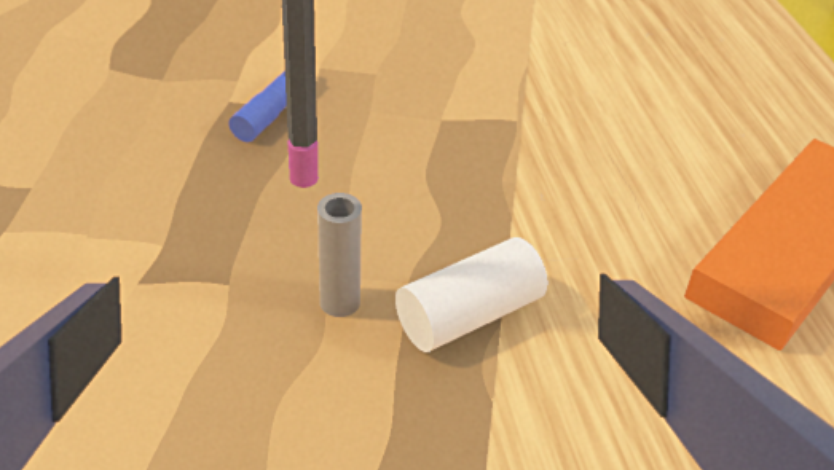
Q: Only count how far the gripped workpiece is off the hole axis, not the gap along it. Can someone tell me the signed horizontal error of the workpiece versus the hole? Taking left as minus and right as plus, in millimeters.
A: -8.7 mm
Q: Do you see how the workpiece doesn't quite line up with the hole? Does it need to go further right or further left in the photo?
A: It needs to go further right.
